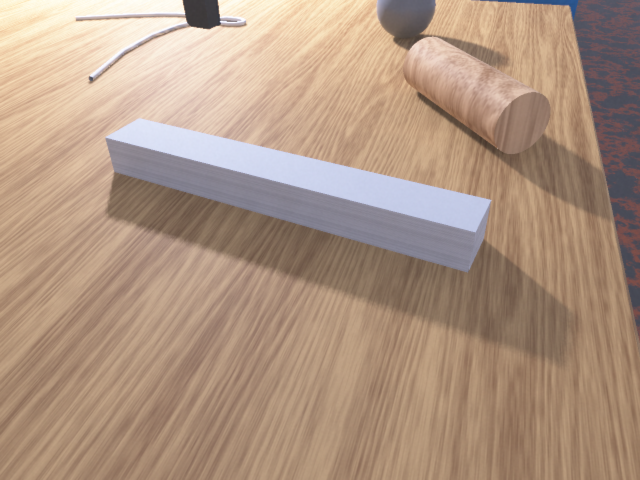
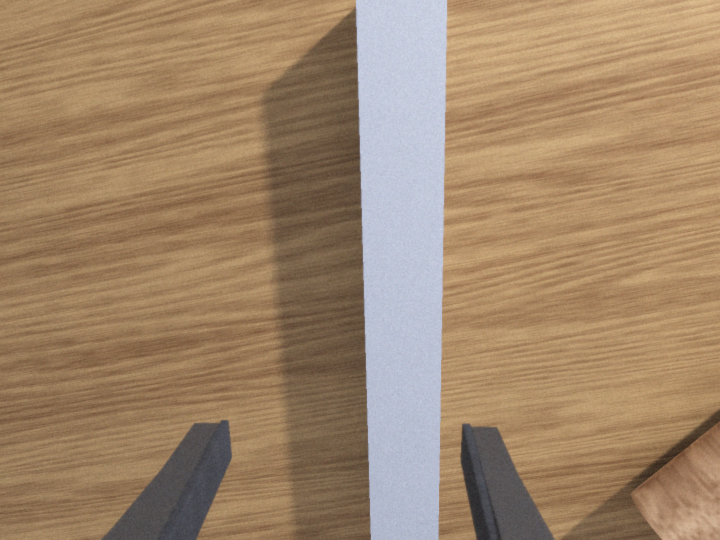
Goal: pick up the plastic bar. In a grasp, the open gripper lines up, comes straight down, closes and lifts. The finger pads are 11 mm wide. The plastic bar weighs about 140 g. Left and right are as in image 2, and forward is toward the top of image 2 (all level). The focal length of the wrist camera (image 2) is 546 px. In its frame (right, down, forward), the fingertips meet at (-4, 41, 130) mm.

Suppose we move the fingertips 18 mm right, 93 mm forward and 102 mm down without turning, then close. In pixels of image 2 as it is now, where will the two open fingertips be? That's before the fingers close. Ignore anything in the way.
(338, 60) and (489, 57)

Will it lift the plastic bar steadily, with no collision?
Yes
